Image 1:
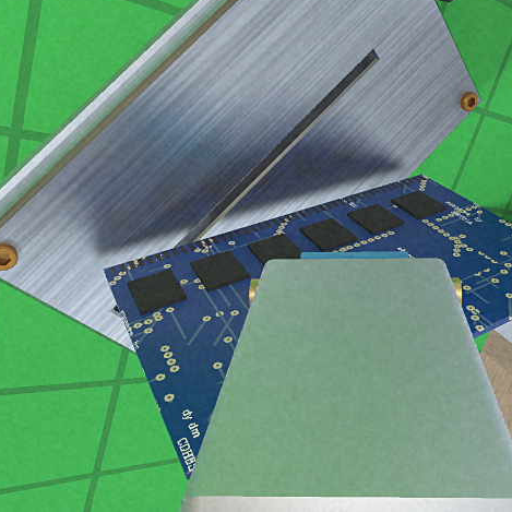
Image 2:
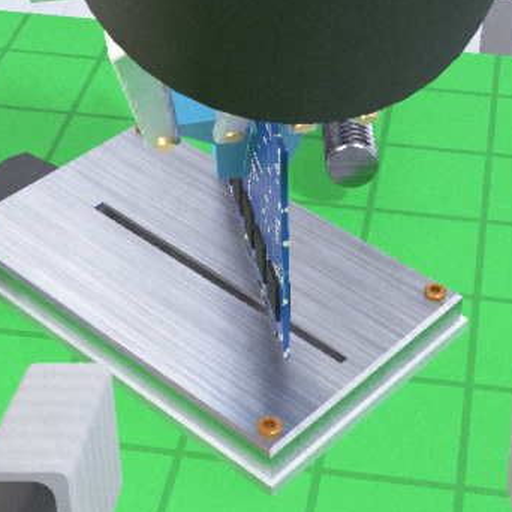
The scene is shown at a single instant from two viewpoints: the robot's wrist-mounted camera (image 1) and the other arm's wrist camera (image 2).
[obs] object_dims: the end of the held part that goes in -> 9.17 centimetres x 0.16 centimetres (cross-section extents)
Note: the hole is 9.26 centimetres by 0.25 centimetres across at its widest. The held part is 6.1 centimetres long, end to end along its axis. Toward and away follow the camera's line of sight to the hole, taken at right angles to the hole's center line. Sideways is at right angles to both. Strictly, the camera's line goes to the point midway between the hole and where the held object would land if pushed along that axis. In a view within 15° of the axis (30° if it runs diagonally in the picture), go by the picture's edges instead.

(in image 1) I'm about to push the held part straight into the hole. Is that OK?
Not yet. Turn the held part 34.2 degrees counterclockwise, as seen from its back end. Move the held part 1 mm up in the image and 13 mm toward the camera. Then push it straight in.
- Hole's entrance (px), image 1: [249, 180]
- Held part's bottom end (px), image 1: [284, 217]
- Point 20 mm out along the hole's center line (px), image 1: [284, 211]
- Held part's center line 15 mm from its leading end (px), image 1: [311, 242]
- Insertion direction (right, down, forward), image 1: [-0.51, -0.41, 0.75]
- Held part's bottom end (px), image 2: [247, 243]
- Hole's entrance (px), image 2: [213, 277]
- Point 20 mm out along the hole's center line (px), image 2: [209, 218]
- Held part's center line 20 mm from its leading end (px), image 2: [245, 183]
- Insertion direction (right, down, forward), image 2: [-0.01, 0.68, 0.73]
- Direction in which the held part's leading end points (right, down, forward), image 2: [-0.01, 0.68, 0.73]
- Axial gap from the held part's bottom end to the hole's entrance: 4 mm
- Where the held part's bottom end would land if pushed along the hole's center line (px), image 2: [248, 255]
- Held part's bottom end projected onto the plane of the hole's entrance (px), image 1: [277, 211]
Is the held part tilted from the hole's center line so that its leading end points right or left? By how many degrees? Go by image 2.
0.0 degrees
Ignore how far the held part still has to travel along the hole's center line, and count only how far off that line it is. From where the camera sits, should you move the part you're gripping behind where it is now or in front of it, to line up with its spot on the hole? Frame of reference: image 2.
In front
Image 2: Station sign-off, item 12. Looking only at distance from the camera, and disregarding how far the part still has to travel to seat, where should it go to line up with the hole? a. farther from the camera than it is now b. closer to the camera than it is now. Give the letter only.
b
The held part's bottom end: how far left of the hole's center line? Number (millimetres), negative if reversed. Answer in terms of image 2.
-10
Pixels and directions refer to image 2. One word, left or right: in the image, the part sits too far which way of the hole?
right
